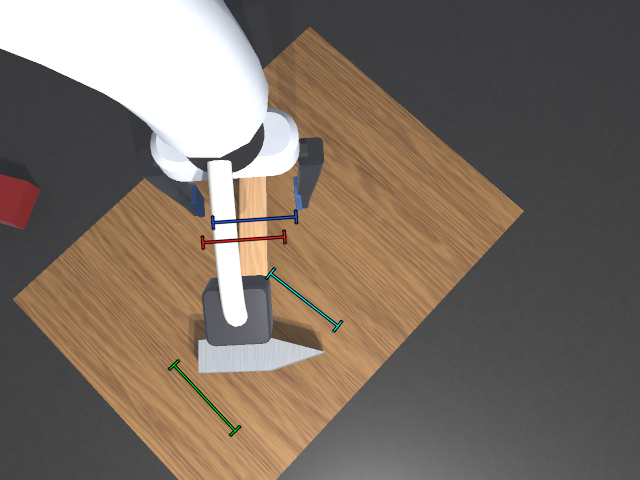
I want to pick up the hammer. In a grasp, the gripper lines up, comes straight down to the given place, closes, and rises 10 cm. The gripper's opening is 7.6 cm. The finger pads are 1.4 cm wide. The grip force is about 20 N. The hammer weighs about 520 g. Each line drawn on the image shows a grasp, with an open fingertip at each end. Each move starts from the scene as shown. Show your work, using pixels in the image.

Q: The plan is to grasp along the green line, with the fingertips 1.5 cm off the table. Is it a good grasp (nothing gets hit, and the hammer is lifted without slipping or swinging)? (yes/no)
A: Open fingertips: (173, 365) and (235, 430)
Way in: clear.
Between the pads: nothing. They close 0.5 cm to the side of it.
Answer: no

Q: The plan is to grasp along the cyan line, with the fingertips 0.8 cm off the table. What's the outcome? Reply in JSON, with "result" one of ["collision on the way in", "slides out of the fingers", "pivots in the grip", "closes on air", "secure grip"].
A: Open fingertips: (270, 273) and (337, 326)
Way in: a finger hits the hammer at (259, 274).
Answer: {"result": "collision on the way in"}
